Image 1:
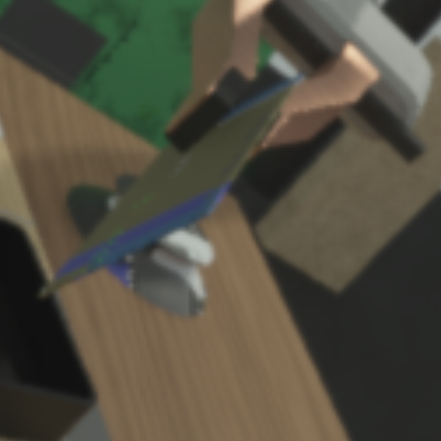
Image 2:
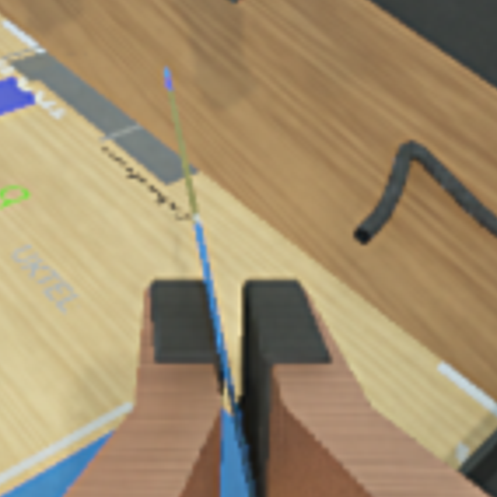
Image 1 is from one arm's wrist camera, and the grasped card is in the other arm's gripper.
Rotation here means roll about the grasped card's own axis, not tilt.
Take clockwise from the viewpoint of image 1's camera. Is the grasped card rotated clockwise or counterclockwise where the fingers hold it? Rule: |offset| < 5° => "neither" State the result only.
Clockwise
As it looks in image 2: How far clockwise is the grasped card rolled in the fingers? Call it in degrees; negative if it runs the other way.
-11.7
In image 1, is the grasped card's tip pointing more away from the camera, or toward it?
Toward
